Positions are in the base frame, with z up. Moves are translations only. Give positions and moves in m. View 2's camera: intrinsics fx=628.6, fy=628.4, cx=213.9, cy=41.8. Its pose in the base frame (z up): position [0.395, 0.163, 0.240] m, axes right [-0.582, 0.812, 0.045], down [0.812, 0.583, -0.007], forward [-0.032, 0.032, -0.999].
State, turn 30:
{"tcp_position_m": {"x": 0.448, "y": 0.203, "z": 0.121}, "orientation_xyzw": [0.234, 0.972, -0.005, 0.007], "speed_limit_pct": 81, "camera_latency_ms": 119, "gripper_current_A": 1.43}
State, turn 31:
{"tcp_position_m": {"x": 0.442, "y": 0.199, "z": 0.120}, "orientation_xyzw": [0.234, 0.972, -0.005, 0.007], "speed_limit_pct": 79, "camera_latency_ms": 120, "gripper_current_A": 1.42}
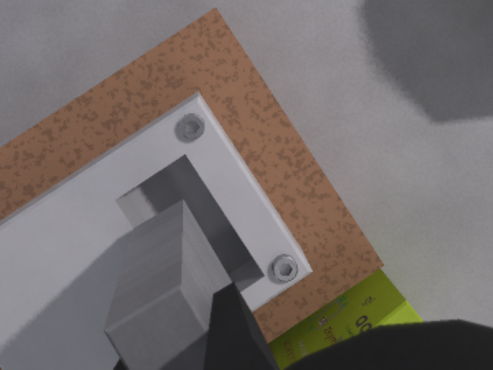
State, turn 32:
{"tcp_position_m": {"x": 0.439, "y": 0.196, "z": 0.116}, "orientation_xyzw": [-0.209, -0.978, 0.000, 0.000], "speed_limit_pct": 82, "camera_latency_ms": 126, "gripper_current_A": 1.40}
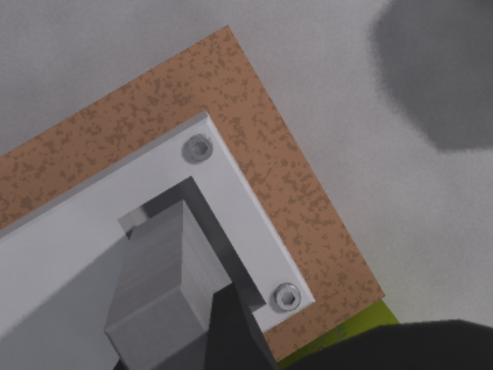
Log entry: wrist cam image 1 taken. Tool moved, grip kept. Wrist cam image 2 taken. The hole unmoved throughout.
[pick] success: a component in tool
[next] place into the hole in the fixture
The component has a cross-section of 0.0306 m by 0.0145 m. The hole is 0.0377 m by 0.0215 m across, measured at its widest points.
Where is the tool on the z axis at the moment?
0.116 m
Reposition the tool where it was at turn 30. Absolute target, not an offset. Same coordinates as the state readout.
{"x": 0.448, "y": 0.203, "z": 0.121}
